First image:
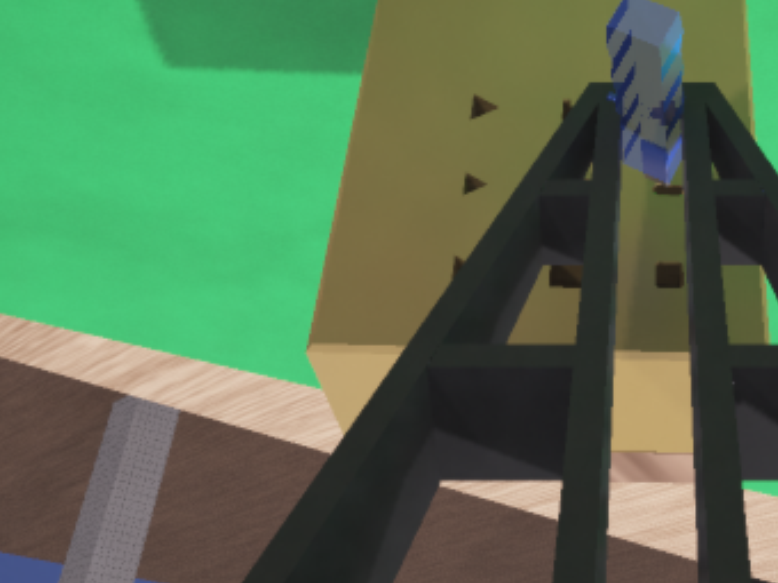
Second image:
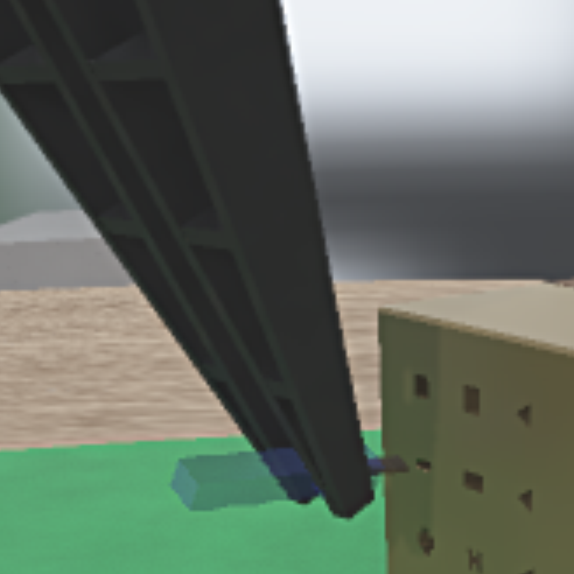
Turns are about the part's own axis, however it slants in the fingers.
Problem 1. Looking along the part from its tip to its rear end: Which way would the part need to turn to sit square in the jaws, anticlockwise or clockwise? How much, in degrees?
clockwise, 26°

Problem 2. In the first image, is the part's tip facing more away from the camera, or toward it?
away
